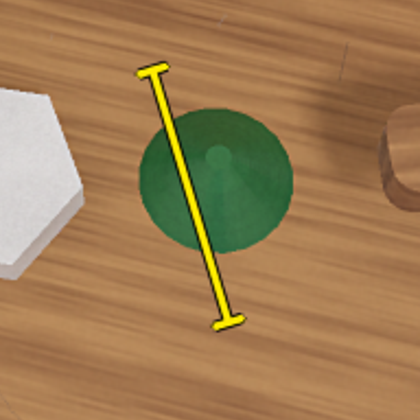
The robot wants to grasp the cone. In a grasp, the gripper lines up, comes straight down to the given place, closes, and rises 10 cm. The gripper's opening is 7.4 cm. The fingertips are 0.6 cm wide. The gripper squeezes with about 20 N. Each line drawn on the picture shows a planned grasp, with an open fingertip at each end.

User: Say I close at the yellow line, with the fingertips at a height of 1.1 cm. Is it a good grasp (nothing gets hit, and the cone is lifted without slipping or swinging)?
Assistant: No
